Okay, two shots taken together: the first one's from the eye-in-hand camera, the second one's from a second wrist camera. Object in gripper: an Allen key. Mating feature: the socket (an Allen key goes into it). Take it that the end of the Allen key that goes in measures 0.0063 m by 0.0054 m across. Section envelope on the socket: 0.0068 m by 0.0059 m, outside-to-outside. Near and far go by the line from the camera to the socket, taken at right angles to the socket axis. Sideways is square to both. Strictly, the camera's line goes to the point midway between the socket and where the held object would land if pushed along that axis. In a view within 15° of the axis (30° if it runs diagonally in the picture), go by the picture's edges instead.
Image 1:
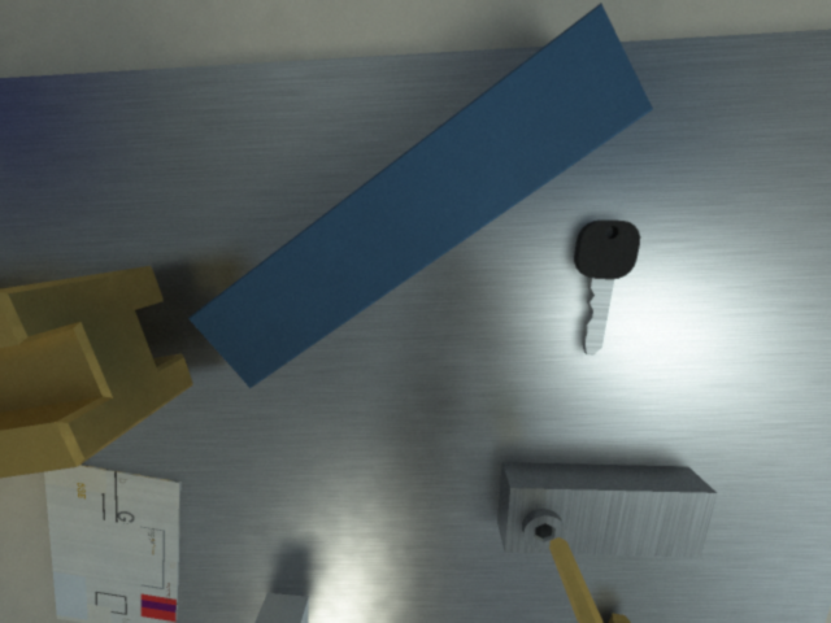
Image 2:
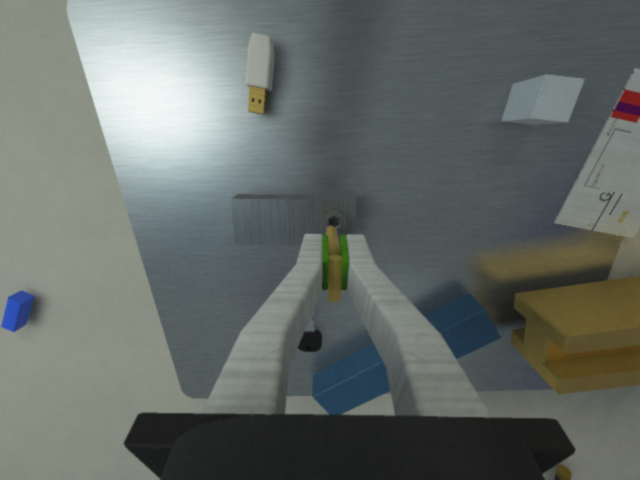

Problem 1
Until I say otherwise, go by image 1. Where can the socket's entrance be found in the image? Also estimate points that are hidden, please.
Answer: (544, 532)
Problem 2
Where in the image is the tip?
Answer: (557, 543)
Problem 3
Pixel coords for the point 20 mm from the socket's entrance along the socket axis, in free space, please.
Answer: (567, 590)
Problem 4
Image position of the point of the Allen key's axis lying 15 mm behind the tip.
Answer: (576, 590)
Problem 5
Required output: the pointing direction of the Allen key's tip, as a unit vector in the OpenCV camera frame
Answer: [0.02, -0.26, 0.97]
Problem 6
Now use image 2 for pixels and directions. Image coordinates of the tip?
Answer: (331, 230)
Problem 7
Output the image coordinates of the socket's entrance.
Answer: (334, 222)
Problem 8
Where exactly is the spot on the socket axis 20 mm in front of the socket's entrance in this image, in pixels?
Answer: (335, 234)
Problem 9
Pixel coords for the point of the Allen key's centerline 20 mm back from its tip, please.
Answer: (332, 243)
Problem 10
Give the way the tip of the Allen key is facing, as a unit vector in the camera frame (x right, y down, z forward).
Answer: [0.01, -0.34, 0.94]
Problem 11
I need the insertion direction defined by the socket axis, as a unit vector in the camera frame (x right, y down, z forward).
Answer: [0.01, -0.35, 0.94]
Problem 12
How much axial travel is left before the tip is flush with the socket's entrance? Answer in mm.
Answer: 6.6 mm
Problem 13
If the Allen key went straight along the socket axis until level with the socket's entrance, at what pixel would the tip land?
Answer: (330, 226)
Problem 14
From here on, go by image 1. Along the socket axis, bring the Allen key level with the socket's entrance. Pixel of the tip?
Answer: (550, 526)
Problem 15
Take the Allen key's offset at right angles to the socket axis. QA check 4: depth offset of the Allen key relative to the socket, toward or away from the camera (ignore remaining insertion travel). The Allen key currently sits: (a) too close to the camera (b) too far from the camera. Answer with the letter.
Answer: a
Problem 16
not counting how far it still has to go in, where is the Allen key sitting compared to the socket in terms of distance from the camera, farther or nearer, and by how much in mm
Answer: nearer, 1.7 mm
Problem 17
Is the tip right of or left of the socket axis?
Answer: right
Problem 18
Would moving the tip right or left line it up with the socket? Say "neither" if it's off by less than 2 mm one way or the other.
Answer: left
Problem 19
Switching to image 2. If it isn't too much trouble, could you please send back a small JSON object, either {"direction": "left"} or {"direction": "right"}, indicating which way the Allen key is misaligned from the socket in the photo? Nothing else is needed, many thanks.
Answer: {"direction": "left"}
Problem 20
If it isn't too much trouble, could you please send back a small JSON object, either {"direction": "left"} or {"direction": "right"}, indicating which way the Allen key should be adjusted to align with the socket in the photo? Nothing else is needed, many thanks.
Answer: {"direction": "right"}
